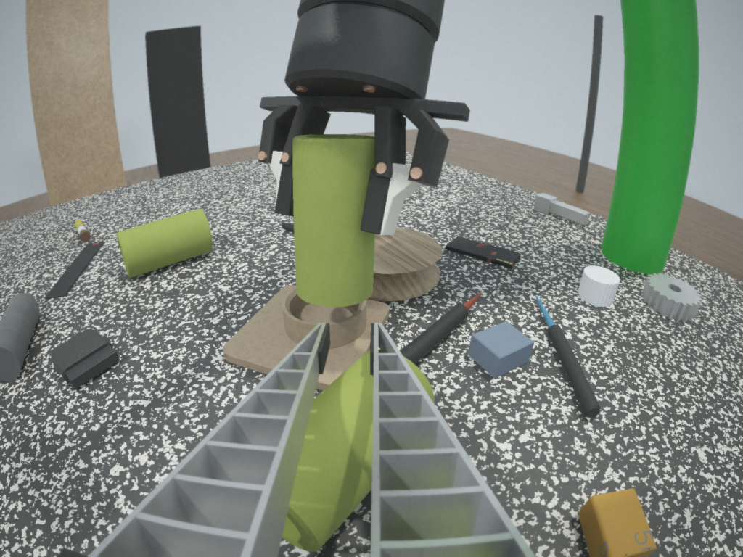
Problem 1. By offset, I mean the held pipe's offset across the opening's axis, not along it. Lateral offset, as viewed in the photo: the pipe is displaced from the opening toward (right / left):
Right

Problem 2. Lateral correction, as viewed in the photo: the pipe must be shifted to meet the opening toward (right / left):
Left

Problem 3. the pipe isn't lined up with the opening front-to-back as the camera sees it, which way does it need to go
back, away from the camera

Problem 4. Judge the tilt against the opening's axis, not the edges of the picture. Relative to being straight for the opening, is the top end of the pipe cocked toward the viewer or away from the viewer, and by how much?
Away from the viewer, 5°

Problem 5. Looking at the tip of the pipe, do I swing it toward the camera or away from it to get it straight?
Away

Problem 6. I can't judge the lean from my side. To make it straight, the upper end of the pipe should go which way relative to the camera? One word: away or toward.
toward

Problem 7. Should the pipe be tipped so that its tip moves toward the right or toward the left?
Its tip should move toward the right.

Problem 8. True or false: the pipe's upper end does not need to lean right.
true

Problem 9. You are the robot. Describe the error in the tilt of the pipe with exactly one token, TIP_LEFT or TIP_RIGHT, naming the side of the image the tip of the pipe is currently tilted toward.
TIP_LEFT
